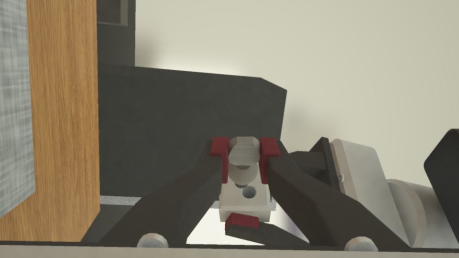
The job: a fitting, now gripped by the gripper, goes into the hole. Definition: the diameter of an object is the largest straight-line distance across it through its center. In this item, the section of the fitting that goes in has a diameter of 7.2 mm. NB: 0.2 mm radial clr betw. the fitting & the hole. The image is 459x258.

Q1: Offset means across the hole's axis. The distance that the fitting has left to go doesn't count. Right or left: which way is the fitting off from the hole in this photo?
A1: It's off to the left.
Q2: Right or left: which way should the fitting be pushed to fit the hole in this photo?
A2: It should be pushed to the right.
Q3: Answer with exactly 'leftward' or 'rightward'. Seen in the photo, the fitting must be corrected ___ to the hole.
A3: rightward
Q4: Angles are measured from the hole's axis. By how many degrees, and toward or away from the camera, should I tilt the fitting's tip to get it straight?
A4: 15 degrees, toward the camera.
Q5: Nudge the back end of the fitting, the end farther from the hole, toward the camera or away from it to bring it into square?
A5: Away from it
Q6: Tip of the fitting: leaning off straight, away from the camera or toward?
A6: Away
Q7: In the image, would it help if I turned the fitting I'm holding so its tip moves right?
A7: Yes
